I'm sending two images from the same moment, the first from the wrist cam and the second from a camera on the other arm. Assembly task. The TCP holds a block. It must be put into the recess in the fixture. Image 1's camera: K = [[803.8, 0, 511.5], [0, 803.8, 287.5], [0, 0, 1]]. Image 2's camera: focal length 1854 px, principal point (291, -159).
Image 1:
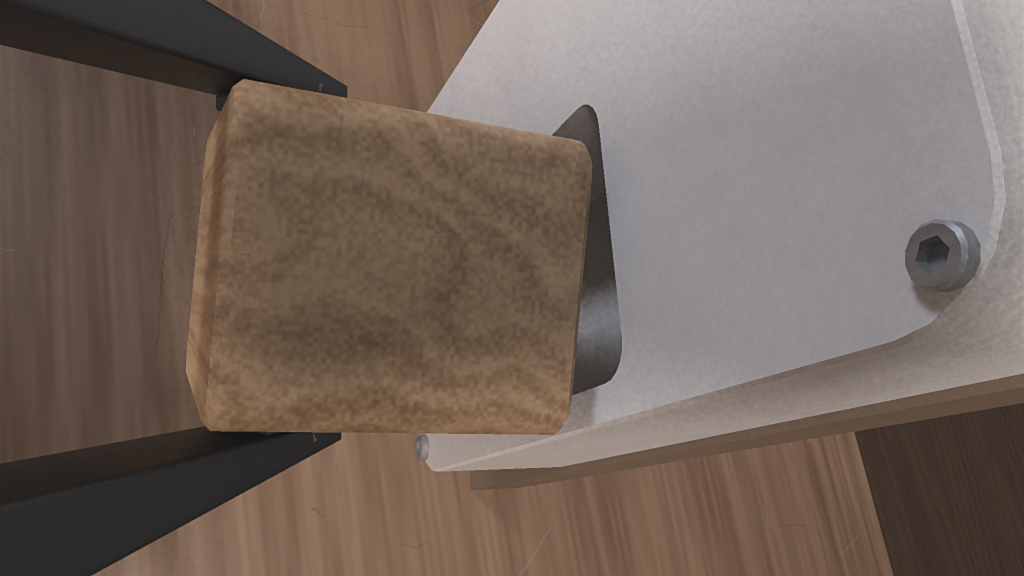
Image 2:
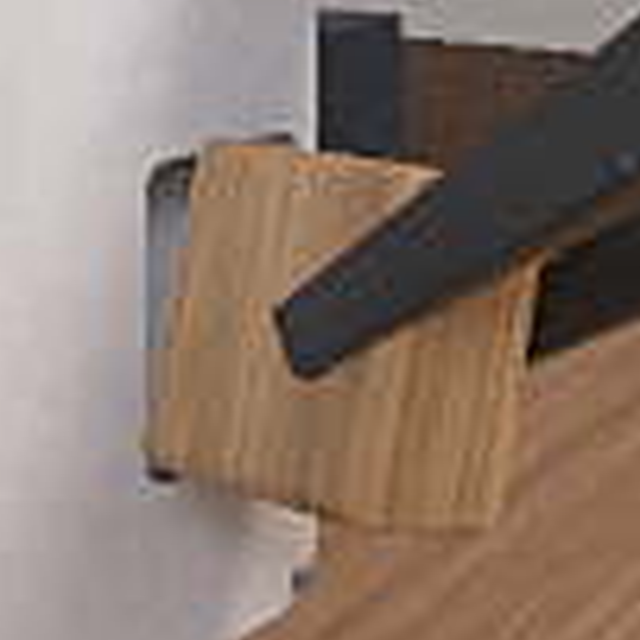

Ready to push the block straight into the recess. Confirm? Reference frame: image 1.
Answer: No. Twist the block 18° counterclockwise, as seen from its rear end. Then slide it straight in.
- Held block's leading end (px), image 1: (503, 283)
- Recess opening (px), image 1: (525, 284)
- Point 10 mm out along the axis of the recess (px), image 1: (466, 281)
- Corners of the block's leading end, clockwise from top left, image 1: (457, 180), (594, 144), (568, 433), (439, 379)
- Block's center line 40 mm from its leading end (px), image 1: (237, 258)
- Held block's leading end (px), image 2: (243, 306)
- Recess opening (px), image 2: (226, 302)
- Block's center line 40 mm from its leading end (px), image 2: (437, 351)
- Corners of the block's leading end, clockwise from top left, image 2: (201, 137), (338, 172), (283, 466), (136, 457)
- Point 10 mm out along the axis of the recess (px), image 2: (271, 313)
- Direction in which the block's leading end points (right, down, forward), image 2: [-0.76, -0.01, 0.65]
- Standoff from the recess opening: 3.8 mm
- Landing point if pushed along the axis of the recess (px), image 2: (226, 302)
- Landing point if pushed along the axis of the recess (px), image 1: (525, 284)
